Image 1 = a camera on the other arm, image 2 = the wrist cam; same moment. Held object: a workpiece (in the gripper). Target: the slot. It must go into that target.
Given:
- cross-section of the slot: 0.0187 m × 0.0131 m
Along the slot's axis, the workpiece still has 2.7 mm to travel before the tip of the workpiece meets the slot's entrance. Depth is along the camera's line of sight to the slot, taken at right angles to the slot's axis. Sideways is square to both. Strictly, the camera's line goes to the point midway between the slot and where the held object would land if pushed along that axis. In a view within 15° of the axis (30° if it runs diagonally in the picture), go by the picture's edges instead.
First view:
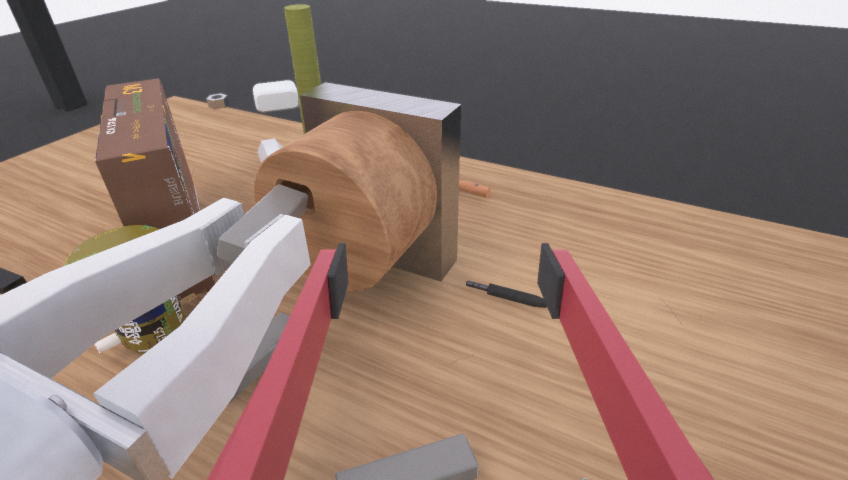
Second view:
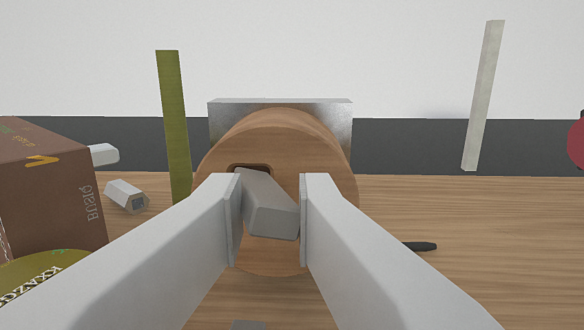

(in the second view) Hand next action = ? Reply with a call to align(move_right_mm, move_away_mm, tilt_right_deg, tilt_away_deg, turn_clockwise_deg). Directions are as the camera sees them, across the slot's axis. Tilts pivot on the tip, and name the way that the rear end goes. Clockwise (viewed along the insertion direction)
align(0.2, 1.0, -13, 13, -16)
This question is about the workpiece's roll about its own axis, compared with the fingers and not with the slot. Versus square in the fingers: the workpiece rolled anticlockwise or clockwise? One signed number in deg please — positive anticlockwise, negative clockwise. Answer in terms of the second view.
-15
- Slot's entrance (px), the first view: (295, 196)
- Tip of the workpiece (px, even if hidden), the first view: (291, 197)
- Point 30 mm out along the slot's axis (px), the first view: (252, 227)
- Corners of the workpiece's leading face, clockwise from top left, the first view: (279, 184), (307, 194), (304, 210), (276, 200)
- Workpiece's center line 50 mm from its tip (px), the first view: (242, 247)
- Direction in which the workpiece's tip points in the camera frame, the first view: [0.17, -0.48, 0.86]
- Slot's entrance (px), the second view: (250, 180)
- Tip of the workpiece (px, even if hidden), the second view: (249, 180)
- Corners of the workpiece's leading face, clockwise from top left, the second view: (236, 168), (266, 174), (262, 191), (232, 186)
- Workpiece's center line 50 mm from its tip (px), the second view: (273, 217)
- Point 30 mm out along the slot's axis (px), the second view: (238, 208)
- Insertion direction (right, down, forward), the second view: [0.02, -0.31, 0.95]
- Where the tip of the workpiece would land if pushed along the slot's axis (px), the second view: (250, 178)
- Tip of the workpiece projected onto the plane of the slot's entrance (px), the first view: (295, 195)
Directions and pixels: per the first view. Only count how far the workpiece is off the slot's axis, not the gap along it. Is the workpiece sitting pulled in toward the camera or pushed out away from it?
Pulled in toward the camera, 0.8 mm.
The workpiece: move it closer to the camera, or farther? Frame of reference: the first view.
Farther
